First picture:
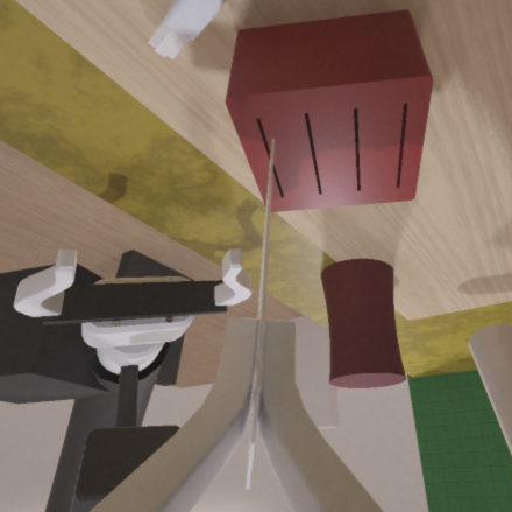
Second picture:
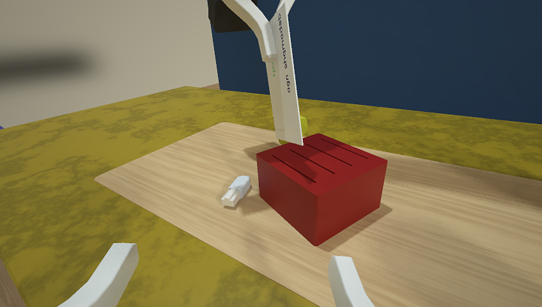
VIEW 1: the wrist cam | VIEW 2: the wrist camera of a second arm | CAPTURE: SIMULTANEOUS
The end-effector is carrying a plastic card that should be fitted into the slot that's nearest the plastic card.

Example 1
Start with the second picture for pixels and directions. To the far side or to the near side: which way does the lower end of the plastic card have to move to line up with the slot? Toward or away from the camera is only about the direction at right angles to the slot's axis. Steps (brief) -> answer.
The second picture: tip at x=288, y=141, slot at x=291, y=167
The first picture: tip at x=268, y=196, slot at x=271, y=162
Let g be the gap along the axis, d the offset away from the second picture's camera, and s the offset to the right in the second picture
s ≈ -2.2 mm
In the second picture it looks 19.5 mm out along the axis: 0.87 g + 0.49 d = 19.5
In the first picture it looks 13.5 mm out along the axis: 0.77 g - 0.58 d + 0.25 s = 13.5
Solving: g = 20.6 mm, d = 3.2 mm
Final answer: near side
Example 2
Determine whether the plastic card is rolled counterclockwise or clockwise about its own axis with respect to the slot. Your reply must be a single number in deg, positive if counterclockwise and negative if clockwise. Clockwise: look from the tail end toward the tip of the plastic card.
-15
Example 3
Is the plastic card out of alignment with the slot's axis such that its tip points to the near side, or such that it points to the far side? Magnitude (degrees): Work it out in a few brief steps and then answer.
If it were straight, the plastic card would be seen about 66° from end-on
It's seen about 81° from end-on
Its tail end leans 81 - 66 = 15° to the far side, so its tip points to the near side
Final answer: near side, 15 degrees
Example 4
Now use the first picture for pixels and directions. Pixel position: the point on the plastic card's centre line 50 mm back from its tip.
x=261, y=304
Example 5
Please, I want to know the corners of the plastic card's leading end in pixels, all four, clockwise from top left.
x=271, y=141, x=274, y=142, x=265, y=241, x=263, y=241
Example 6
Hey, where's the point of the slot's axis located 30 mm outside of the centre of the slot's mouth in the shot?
x=268, y=221
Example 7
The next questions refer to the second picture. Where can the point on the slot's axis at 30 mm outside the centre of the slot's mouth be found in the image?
x=290, y=131
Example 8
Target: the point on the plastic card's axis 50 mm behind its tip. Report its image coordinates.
x=278, y=73
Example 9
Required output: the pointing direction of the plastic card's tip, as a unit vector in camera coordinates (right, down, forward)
[0.14, 0.97, 0.19]
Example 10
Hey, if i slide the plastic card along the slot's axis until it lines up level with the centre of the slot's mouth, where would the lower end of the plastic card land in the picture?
x=288, y=165
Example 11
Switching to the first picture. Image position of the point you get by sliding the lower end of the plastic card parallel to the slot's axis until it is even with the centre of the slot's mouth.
x=270, y=157
